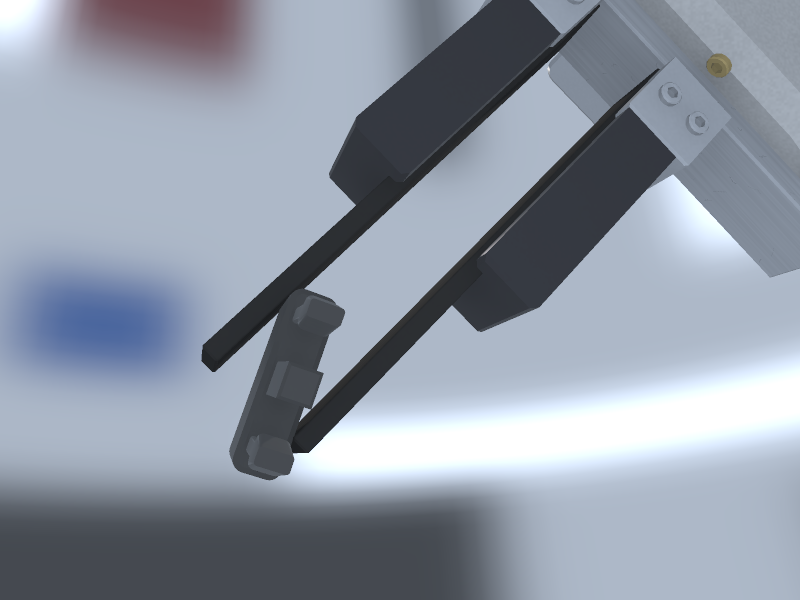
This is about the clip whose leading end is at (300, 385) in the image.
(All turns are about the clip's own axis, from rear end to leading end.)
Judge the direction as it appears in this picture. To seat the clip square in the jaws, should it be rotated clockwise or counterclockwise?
clockwise
